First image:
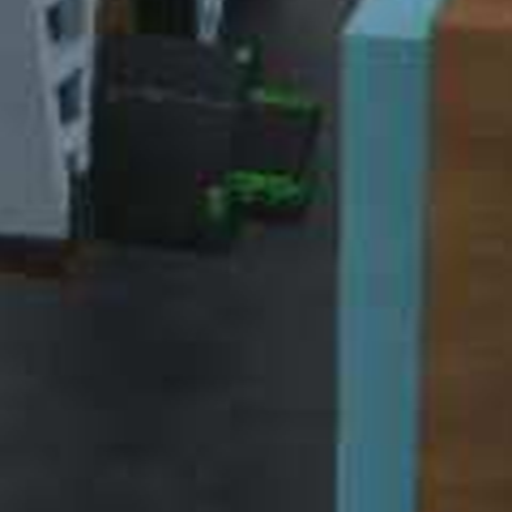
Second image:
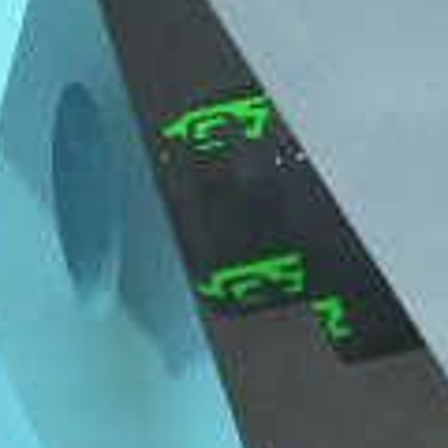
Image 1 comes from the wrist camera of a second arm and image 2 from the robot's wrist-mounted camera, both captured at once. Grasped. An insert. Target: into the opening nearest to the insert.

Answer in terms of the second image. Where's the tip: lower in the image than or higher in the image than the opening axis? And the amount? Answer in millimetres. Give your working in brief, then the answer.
Tip at [197, 211], opening at [88, 199]
Gap along the axis ≈ 6.2 mm
Pushed straight in, it lands at [115, 222]
Its miss has a component of 26.2 px down in the image
Scale that way ≈ 13.93 px/mm
Offset = 26.2 / 13.93 = 1.9 mm
Final answer: lower, 1.9 mm

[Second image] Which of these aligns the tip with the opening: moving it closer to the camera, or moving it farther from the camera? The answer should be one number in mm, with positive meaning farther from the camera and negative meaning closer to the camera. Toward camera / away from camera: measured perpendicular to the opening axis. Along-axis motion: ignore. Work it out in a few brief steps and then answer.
The second image: tip at [197, 211], opening at [88, 199]
The first image: tip at [311, 163], opening at [365, 114]
Let g be the gap along the axis, d the offset away from the second image's camera, and s the offset downward in the second image
s ≈ 1.9 mm
In the second image it looks 7.7 mm out along the axis: 0.96 g + 0.27 d = 7.7
In the first image it looks 6.7 mm across the axis (down is positive): 0.9 d + 0.43 s = 6.7
Solving: g = 6.2 mm, d = 6.5 mm
Final answer: -6.5

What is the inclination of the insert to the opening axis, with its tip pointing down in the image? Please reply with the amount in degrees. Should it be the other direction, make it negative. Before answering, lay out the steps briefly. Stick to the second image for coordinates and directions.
Tip at [197, 211]
10 mm back along its center line: [331, 180]
If it were straight, that would be at [333, 195]
The difference has a component of 15.2 px up in the image
At about 13.85 px/mm, that's 15.2 / 13.85 = 1.1 mm
Its back end leans asin(1.1 / 10) = 6° that way, so its tip points down in the image
Final answer: 6

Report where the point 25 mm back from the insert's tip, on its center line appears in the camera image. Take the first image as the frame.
[118, 135]

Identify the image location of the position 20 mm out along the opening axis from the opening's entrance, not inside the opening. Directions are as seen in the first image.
[212, 100]

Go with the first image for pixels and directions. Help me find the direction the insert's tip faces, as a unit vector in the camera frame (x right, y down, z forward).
[0.98, 0.13, -0.12]

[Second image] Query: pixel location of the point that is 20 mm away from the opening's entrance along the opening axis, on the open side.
[372, 164]

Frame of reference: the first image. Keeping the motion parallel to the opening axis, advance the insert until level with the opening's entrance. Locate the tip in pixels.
[359, 167]

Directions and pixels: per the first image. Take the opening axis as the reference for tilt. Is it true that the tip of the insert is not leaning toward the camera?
Yes

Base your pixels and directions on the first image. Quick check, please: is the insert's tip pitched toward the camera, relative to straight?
No

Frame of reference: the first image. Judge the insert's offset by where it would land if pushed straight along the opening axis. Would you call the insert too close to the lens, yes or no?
Yes

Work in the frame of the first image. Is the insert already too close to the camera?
Yes
